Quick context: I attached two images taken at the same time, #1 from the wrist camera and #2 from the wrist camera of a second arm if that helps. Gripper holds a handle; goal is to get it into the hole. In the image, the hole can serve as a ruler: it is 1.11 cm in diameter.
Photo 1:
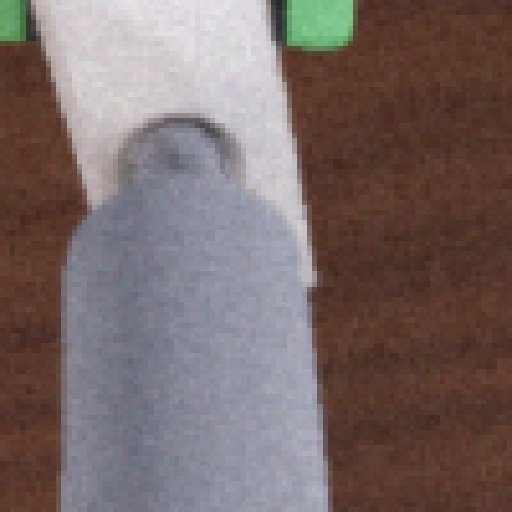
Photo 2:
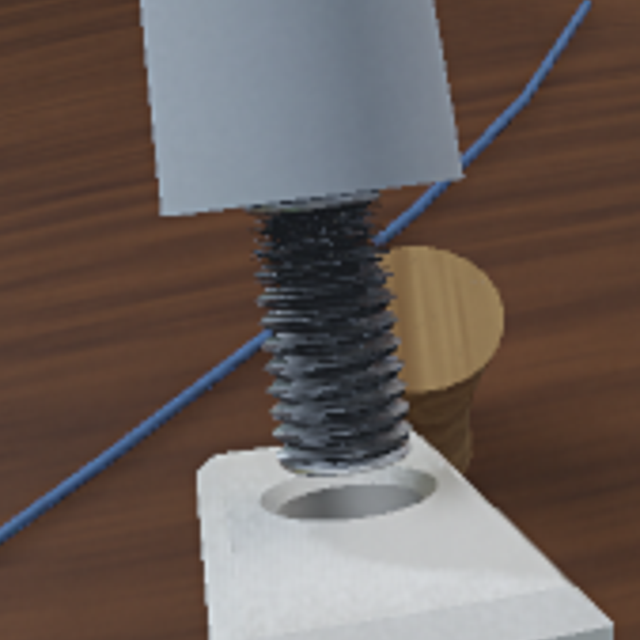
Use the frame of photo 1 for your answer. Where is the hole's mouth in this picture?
(180, 170)
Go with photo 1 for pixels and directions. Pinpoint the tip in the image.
(179, 166)
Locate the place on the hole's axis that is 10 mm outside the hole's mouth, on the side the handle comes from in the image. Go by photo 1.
(181, 224)
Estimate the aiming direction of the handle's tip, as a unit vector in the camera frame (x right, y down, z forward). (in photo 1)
[0.05, -0.65, 0.76]
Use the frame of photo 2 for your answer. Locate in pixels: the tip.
(345, 457)
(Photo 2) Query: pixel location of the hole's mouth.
(348, 491)
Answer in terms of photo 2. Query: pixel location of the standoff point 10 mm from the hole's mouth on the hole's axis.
(335, 359)
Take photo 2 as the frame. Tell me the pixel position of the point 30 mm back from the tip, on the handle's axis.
(291, 35)
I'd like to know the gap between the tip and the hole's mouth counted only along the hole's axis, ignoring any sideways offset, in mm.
3.2 mm
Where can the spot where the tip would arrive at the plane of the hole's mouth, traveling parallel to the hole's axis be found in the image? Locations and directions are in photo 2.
(350, 500)
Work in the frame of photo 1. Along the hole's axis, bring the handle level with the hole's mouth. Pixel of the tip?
(178, 149)
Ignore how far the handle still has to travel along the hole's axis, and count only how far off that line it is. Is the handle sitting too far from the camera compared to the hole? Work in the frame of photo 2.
No
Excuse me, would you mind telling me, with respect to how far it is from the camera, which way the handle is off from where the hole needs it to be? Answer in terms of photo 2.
Too near the camera
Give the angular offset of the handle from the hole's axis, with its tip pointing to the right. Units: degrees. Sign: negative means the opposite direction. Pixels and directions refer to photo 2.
+1
